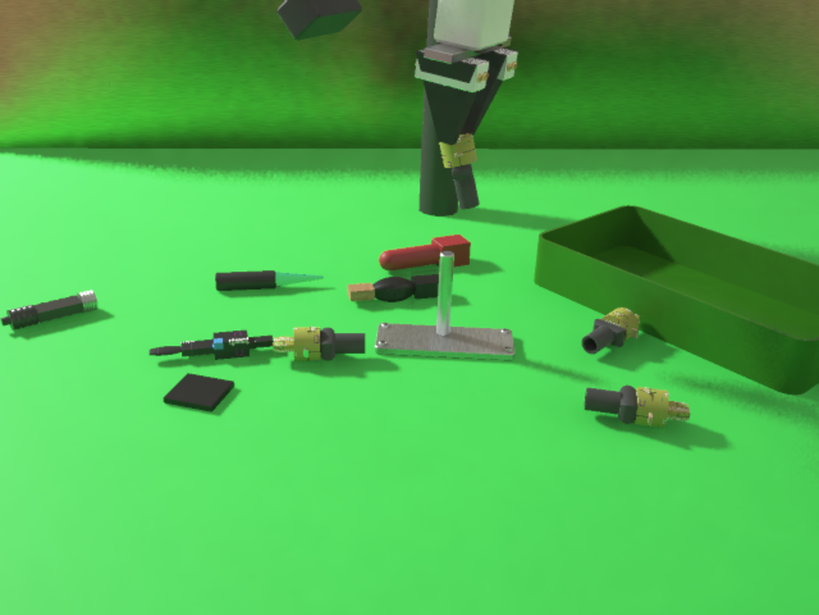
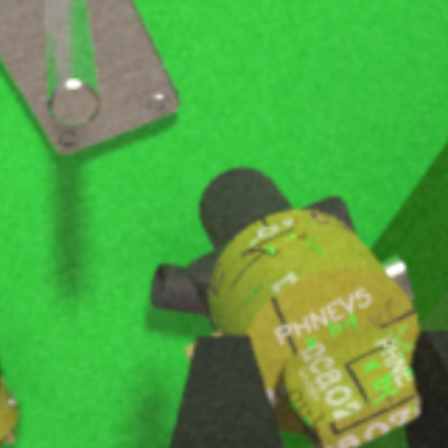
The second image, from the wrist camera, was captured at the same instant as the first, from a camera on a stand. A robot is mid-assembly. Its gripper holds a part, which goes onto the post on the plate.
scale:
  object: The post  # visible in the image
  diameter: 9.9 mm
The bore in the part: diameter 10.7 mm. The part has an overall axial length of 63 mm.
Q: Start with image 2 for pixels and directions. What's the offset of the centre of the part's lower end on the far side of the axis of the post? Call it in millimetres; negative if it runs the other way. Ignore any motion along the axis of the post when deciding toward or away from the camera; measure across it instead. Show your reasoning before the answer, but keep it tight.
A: Image 2: leading end at (239, 206), post at (74, 105)
Image 1: leading end at (469, 206), post at (447, 253)
Let g be the gap along the axis, d the offset away from image 2's camera, and s the offset to the right in image 2
s ≈ 25.4 mm
In image 2 it looks 18.7 mm out along the axis: 0.53 g + 0.84 d - 0.12 s = 18.7
In image 1 it looks 33.8 mm out along the axis: 0.92 g - 0.08 d + 0.38 s = 33.8
Solving: g = 27.0 mm, d = 8.8 mm
Answer: +8.8
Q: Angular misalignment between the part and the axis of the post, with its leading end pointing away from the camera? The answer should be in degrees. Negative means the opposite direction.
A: +17
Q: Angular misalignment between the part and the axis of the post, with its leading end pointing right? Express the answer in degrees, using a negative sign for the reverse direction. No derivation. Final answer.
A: -5
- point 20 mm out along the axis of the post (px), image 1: (448, 226)
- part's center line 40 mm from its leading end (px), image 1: (458, 150)
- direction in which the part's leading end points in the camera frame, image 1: [0.22, 0.93, 0.29]
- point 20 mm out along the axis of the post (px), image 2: (79, 168)
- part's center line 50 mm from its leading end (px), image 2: (333, 360)
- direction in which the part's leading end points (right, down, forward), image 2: [-0.01, -0.41, 0.91]
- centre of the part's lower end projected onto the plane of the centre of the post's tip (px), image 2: (213, 119)
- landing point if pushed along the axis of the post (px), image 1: (467, 242)
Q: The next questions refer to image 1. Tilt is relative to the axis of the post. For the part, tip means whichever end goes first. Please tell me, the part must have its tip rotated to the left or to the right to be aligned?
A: To the left.
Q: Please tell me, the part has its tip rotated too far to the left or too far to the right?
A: Too far to the right.
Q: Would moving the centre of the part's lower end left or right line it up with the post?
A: left
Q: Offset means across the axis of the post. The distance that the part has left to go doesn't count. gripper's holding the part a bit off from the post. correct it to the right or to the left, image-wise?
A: to the left
